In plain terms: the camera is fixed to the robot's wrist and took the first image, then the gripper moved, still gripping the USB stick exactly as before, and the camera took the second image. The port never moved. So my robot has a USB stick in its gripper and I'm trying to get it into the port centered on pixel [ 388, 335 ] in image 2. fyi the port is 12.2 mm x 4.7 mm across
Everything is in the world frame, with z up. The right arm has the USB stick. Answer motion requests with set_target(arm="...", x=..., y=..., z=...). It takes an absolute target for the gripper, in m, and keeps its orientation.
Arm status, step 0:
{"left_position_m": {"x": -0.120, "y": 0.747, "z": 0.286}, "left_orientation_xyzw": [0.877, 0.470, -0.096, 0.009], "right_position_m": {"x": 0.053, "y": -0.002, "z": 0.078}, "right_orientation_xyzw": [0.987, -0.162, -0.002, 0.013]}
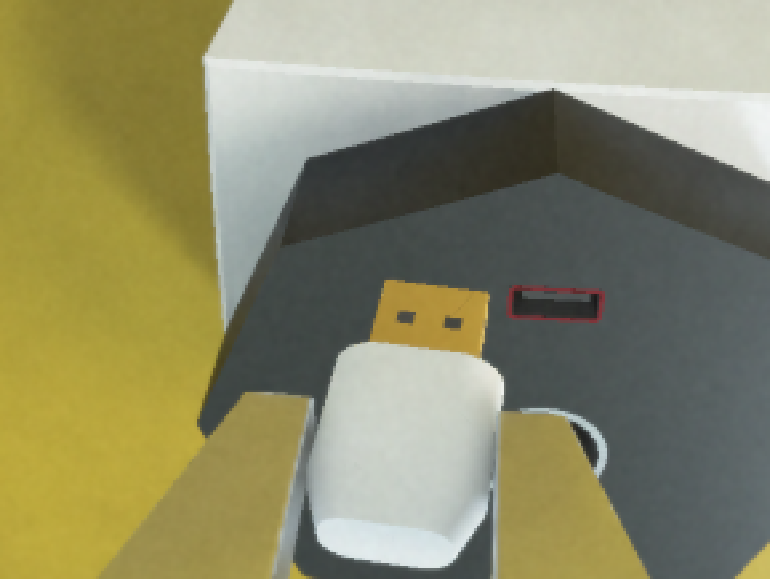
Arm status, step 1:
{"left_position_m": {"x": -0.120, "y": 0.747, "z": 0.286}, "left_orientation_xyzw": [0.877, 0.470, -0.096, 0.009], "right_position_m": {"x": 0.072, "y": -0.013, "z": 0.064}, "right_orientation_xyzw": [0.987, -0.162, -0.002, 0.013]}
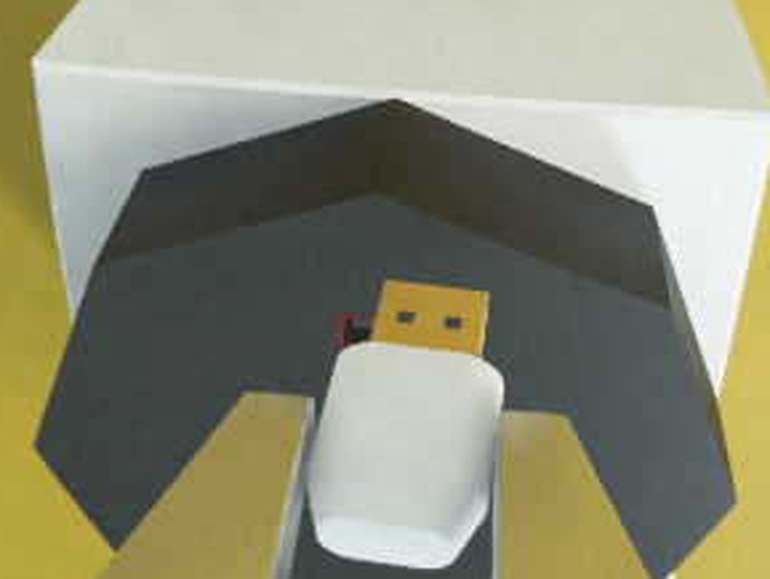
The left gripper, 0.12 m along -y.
set_target(arm="left", x=-0.120, y=0.627, z=0.286)

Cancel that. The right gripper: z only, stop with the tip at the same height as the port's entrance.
set_target(arm="right", x=0.072, y=-0.013, z=0.056)
